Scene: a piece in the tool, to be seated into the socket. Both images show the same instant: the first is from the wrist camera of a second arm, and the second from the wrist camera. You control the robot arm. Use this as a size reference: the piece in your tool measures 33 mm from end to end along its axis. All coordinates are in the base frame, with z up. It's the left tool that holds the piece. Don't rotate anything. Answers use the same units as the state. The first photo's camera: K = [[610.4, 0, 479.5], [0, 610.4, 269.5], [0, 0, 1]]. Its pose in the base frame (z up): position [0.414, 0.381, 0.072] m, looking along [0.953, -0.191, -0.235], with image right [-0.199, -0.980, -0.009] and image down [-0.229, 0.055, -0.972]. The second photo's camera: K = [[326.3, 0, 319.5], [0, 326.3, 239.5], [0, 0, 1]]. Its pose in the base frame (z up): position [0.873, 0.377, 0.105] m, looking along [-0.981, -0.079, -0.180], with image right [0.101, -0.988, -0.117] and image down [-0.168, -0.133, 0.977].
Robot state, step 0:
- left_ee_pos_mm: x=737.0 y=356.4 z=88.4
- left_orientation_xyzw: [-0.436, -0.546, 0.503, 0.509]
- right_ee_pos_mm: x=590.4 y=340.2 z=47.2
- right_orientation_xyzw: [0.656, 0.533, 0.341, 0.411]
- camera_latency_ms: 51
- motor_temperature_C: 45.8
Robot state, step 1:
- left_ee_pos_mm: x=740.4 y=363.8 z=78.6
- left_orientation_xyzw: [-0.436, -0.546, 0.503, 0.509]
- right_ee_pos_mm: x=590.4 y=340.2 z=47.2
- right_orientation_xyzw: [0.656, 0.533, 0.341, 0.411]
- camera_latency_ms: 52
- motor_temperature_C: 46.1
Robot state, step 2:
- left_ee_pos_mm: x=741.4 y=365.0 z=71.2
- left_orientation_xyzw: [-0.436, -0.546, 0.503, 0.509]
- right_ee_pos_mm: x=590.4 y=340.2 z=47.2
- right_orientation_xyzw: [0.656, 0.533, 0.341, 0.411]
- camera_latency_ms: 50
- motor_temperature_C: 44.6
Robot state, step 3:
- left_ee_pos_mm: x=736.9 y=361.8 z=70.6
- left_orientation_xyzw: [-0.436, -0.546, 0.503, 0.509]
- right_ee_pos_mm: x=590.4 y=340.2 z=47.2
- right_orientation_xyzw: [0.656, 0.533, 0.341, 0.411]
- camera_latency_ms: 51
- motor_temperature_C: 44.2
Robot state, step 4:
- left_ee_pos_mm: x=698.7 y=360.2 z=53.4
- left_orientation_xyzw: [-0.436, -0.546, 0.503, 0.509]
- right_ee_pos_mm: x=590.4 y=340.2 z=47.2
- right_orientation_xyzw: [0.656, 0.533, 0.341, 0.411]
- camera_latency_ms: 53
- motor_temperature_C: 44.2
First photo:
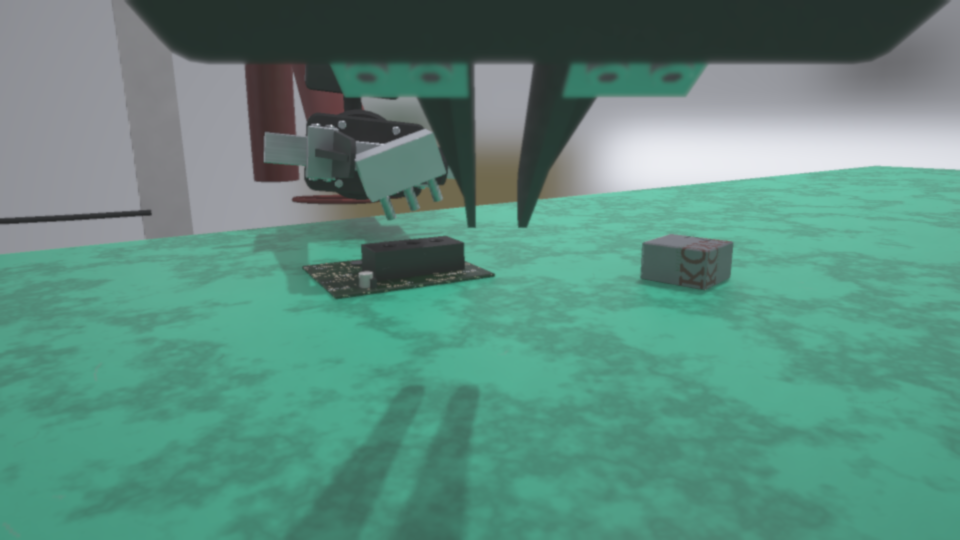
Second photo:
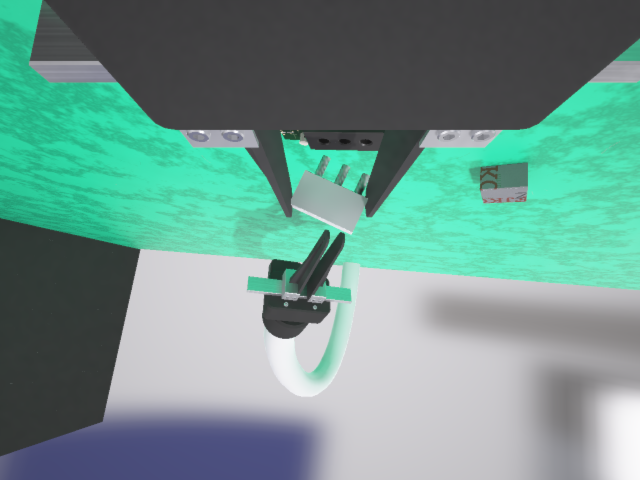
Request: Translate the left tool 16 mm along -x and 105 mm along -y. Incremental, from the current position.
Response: x=-16.0 y=-105.0 z=0.0

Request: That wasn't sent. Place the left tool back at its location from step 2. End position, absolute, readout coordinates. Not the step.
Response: x=741.4 y=365.0 z=71.2
